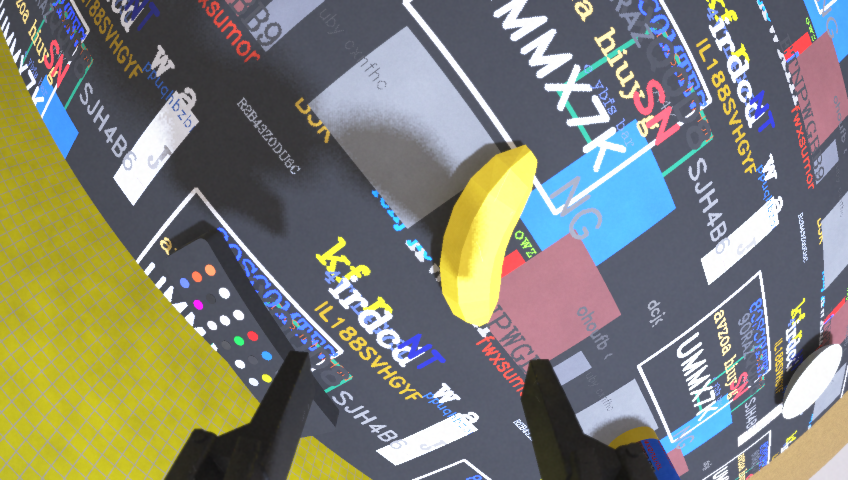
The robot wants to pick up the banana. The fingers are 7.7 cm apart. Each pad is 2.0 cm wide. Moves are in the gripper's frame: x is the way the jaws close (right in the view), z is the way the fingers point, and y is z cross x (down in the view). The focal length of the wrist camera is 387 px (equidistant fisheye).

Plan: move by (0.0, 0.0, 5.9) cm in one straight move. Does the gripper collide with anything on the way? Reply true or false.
false

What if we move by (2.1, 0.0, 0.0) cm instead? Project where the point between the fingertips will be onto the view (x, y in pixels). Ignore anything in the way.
(476, 381)

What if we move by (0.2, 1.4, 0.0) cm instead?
(424, 408)

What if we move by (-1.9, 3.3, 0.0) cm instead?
(370, 435)

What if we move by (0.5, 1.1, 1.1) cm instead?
(431, 383)
